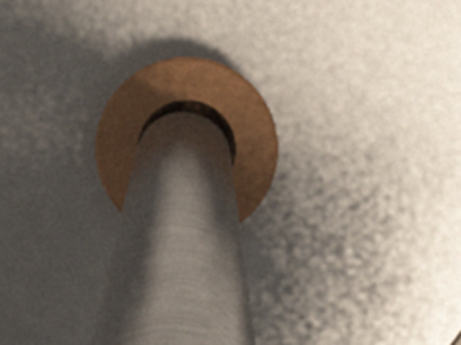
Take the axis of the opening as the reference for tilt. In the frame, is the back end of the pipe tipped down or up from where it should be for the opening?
down

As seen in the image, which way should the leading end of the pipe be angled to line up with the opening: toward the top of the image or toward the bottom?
bottom

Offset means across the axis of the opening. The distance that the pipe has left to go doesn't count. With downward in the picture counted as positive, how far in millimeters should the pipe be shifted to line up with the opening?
-1.1 mm

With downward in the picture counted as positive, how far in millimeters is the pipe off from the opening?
+1.1 mm

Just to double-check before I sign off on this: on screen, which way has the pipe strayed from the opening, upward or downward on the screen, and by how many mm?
Downward, 1.1 mm
